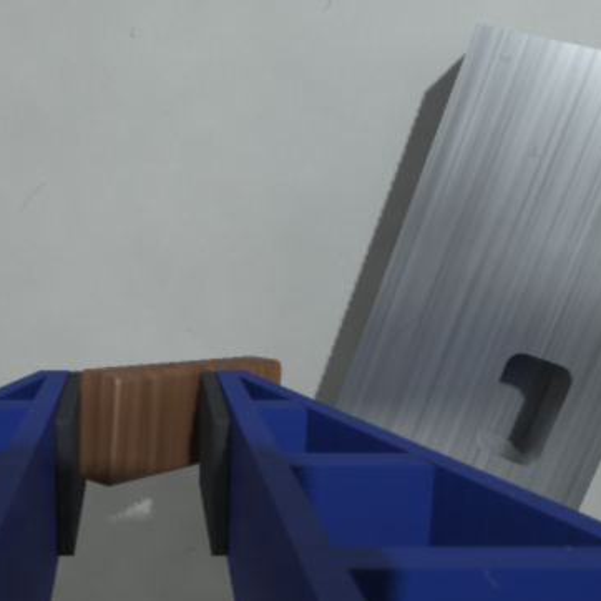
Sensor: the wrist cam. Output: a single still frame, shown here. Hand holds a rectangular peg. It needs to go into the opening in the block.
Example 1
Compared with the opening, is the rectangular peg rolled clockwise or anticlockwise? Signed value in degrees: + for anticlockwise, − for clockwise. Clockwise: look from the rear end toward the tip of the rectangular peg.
16.6
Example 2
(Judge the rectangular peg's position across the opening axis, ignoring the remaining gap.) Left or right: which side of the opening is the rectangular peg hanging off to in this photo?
left
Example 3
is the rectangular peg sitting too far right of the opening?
no
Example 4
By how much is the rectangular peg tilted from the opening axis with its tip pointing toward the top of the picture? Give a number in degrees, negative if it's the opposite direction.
-5.4
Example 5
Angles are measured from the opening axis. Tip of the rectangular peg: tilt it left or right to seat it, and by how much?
Left by 20.9°
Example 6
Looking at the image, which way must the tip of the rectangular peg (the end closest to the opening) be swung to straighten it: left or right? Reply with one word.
left
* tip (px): (261, 400)
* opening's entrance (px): (523, 409)
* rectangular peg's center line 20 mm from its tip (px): (189, 411)
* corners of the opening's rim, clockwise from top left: (512, 348), (577, 371), (534, 470), (471, 446)
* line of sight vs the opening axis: 14.6°
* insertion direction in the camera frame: [0.35, -0.09, 0.93]
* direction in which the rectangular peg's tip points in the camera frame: [0.66, 0.02, 0.75]
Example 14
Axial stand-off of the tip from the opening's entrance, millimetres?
Unclear from nearly end-on: about 0 to 10 mm. A look from the side would help.
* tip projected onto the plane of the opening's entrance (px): (263, 397)
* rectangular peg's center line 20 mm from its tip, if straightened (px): (233, 431)
